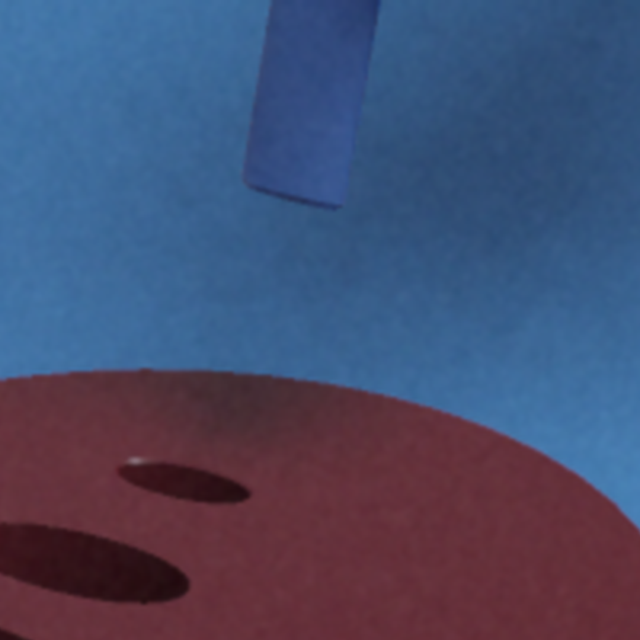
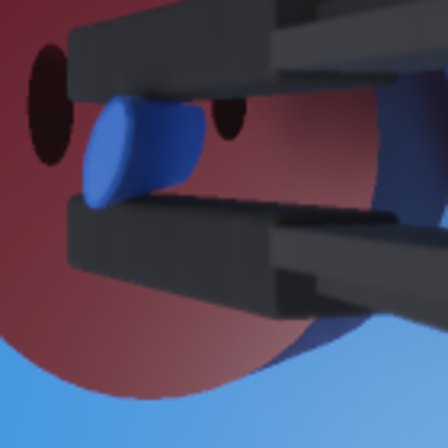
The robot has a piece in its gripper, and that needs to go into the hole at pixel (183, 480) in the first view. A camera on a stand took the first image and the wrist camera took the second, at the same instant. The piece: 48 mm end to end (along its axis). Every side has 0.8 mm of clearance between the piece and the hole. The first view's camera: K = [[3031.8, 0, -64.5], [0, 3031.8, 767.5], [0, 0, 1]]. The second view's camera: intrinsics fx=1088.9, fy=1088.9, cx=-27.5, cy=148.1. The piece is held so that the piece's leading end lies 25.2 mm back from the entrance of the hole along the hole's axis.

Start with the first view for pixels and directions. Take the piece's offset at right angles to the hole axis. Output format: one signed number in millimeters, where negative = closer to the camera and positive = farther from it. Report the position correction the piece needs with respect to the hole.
-0.8

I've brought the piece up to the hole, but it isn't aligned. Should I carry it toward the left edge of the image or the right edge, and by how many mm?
The left edge, 9.1 mm

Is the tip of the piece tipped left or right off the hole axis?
left

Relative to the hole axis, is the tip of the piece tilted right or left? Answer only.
left

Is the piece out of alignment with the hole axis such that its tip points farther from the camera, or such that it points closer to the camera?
closer

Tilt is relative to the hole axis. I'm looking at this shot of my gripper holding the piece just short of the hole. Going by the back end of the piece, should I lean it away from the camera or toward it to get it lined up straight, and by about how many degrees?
Toward the camera, 14°

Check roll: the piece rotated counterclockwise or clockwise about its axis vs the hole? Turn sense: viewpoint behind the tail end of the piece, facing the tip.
clockwise

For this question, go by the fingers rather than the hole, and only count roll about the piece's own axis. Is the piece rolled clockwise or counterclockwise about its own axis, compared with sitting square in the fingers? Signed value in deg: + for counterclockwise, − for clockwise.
-16

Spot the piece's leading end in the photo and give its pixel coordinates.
(291, 198)

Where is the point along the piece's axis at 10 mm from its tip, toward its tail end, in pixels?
(312, 74)

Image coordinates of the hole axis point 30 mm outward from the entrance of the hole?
(178, 148)

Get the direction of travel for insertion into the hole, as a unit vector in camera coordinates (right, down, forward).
[0.06, 0.85, 0.53]

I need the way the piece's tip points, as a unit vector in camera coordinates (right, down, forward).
[-0.13, 0.94, 0.32]

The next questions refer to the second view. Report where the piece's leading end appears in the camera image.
(188, 144)

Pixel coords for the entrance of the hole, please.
(228, 99)

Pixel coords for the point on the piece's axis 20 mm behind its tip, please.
(161, 147)

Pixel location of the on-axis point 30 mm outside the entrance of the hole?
(136, 91)

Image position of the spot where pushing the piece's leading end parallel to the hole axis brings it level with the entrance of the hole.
(261, 145)

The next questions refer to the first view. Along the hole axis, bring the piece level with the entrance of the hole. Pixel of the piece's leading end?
(289, 474)

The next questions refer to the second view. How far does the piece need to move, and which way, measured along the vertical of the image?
7.0 mm toward the top

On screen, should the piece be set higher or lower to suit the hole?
higher
